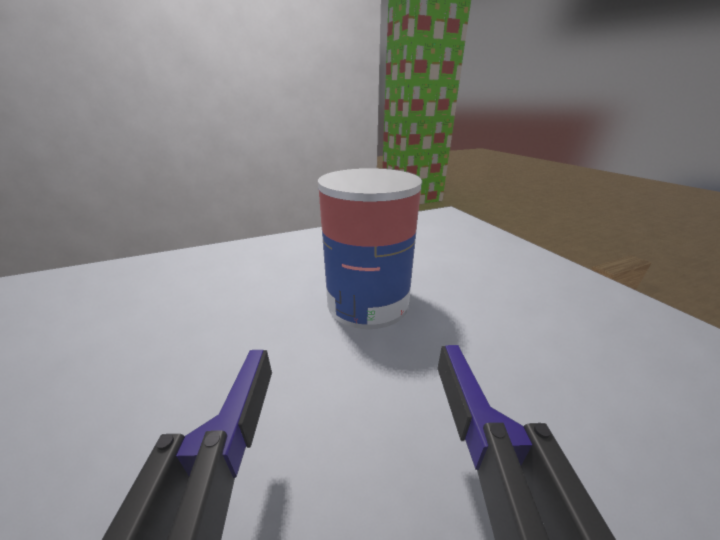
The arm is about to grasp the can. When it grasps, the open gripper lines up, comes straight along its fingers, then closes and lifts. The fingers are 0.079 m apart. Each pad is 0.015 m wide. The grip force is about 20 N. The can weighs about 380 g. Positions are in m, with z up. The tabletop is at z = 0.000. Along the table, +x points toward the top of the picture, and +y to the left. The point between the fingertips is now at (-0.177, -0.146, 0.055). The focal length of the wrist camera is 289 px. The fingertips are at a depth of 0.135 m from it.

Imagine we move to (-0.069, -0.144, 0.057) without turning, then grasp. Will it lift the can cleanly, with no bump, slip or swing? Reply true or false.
false

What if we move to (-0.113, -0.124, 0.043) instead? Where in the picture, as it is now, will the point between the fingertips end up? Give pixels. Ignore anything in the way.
(324, 298)

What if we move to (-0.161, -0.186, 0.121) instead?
(454, 210)
